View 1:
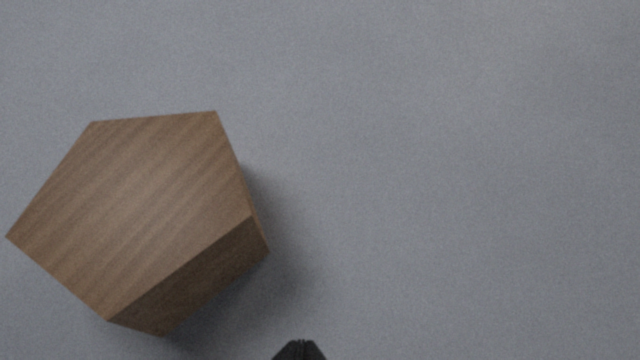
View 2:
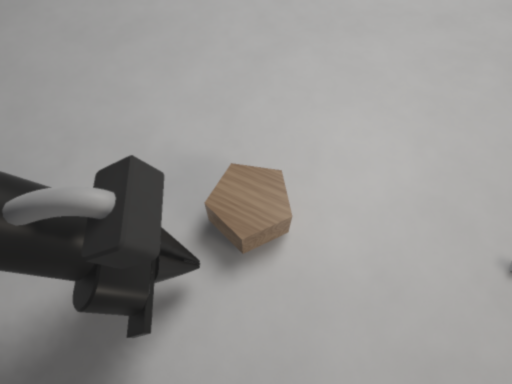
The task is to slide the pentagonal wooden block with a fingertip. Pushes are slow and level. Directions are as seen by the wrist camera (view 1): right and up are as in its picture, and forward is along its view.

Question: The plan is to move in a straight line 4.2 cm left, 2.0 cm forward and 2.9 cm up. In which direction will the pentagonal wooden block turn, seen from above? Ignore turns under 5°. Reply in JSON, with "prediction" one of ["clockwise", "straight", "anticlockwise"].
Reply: {"prediction": "straight"}
